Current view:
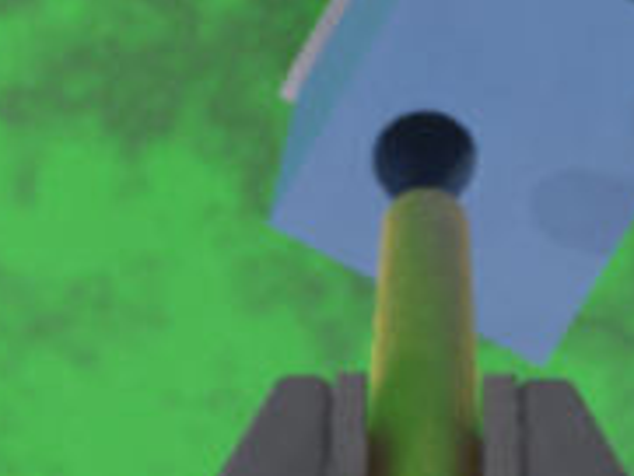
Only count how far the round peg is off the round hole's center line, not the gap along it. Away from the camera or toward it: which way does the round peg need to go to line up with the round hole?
toward

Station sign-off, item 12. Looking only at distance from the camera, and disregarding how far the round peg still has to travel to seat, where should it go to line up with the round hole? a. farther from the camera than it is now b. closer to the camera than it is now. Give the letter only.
b
